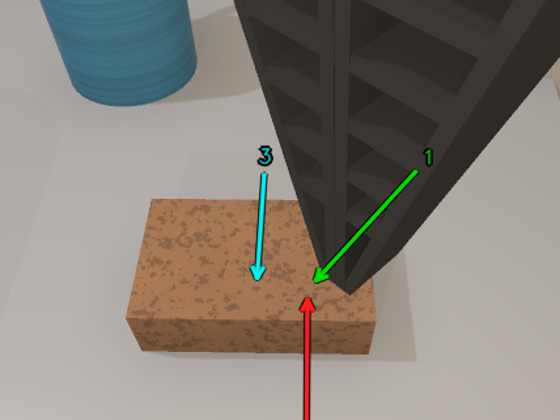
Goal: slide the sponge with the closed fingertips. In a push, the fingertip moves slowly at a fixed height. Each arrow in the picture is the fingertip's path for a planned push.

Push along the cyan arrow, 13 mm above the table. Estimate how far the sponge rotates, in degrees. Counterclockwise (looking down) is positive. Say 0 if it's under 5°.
0
